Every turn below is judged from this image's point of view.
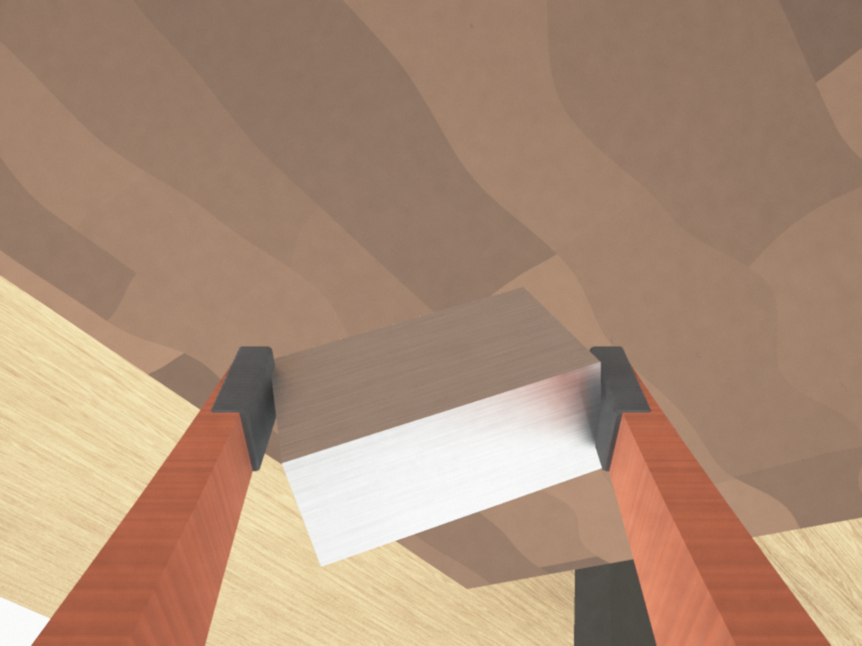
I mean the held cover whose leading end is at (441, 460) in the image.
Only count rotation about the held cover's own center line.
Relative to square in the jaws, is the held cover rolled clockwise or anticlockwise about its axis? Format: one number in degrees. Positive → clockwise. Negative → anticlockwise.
-17
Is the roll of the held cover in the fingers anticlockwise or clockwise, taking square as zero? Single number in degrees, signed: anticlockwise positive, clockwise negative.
17
